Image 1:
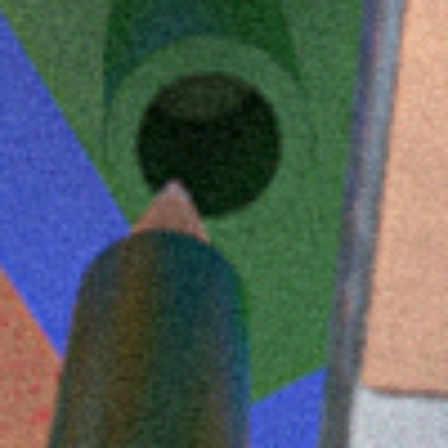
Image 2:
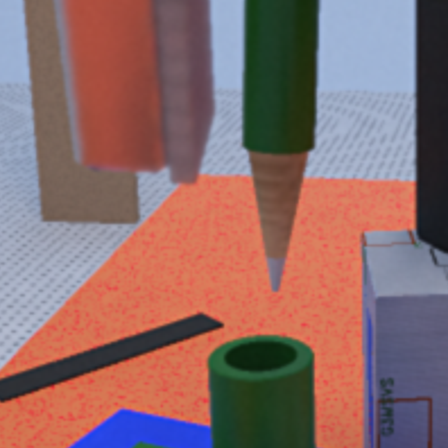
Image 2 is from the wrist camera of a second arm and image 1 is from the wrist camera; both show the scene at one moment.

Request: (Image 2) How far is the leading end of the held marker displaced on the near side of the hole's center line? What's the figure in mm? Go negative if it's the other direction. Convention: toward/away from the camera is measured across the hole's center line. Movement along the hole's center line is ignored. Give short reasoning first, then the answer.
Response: Image 2: leading end at (275, 290), hole at (260, 355)
Image 1: leading end at (174, 190), hole at (208, 146)
Let g be the gap along the axis, d the offset away from image 2's camera, and s the offset to the right in image 2
s ≈ 3.9 mm
In image 2 it looks 14.9 mm out along the axis: 0.91 g + 0.42 d = 14.9
In image 1 it looks -4.3 mm across the axis (right is positive): -0.62 d - 0.78 s = -4.3
Solving: g = 15.4 mm, d = 2.0 mm
So: -2.0
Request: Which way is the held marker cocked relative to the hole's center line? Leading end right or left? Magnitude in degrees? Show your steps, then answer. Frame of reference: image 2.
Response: Leading end at (275, 290)
50 mm back along its center line: (280, 80)
If it were straight, that would be at (268, 81)
The difference has a component of 11.5 px right
At about 4.49 px/mm, that's 11.5 / 4.49 = 2.6 mm
Its back end leans asin(2.6 / 50) = 3° that way, so its leading end points left
So: 3° left
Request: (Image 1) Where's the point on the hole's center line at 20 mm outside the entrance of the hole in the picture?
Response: (216, 206)
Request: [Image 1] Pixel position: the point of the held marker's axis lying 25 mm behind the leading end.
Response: (166, 275)
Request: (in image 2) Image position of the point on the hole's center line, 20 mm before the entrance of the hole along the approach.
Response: (258, 276)
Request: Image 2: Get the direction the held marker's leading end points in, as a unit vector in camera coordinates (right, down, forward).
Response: [-0.05, 0.97, 0.23]
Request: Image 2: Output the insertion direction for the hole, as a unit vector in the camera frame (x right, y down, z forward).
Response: [0.00, 0.96, 0.26]
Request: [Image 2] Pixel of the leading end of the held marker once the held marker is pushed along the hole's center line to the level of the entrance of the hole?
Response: (277, 351)
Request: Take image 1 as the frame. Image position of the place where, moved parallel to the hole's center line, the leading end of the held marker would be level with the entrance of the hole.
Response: (171, 145)
